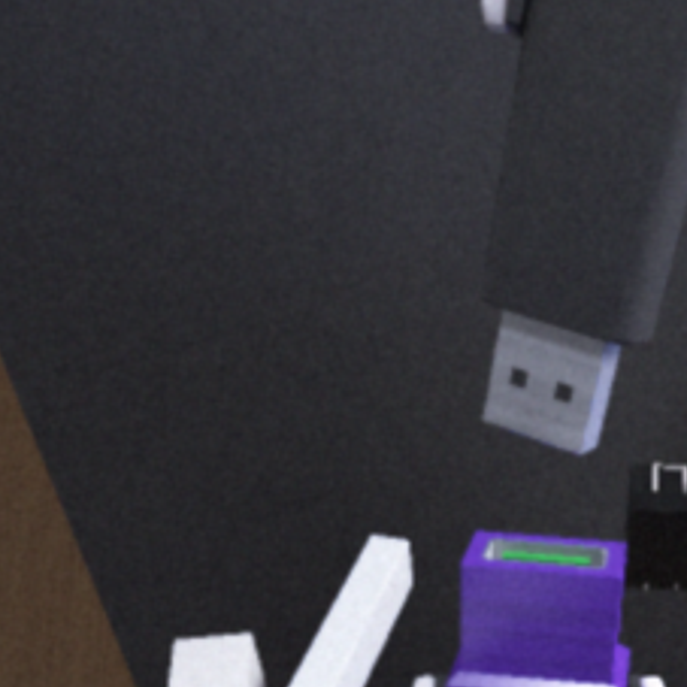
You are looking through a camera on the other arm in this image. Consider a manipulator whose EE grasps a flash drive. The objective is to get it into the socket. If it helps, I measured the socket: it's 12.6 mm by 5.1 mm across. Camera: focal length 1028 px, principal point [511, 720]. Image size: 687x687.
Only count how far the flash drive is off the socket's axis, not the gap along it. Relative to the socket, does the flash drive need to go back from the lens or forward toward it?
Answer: Forward toward the lens, 6.0 mm.

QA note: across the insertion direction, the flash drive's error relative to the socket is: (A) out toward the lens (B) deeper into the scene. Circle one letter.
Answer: B

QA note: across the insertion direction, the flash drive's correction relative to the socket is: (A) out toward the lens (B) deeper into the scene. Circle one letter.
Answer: A

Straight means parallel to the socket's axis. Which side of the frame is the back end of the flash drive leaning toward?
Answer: Right

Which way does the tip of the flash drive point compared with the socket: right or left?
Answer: Left

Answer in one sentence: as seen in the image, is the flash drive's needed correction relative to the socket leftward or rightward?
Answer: Its needed correction is rightward.
